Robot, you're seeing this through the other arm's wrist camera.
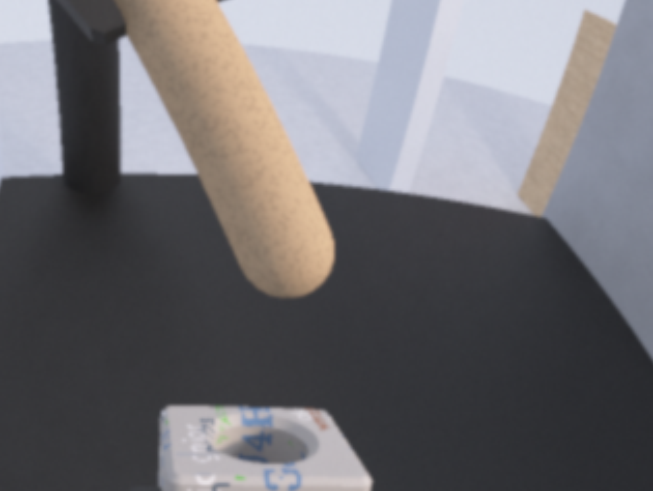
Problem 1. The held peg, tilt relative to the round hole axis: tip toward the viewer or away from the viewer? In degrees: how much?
Toward, 3 degrees
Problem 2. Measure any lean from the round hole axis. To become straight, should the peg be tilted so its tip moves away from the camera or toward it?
It should be tilted so its tip moves away from the camera.
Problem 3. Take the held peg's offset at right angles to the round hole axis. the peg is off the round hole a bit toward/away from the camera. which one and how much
away, 4 mm
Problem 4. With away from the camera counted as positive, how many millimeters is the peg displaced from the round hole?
4 mm
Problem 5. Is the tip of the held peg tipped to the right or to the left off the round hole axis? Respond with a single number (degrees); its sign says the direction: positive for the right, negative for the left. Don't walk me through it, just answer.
28
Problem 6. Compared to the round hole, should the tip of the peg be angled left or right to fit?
Left.
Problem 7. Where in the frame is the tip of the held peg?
(304, 293)
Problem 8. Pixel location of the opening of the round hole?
(261, 436)
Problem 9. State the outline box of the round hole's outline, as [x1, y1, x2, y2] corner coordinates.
[213, 417, 309, 459]
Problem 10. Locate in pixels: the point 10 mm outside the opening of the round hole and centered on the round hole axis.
(266, 391)
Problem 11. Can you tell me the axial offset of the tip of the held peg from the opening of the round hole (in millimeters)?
30 mm
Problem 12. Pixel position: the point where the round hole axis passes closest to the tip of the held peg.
(276, 294)
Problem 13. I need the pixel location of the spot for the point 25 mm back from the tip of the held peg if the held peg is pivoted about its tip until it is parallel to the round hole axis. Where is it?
(314, 166)
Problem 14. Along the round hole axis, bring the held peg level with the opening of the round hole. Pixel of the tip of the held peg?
(288, 431)
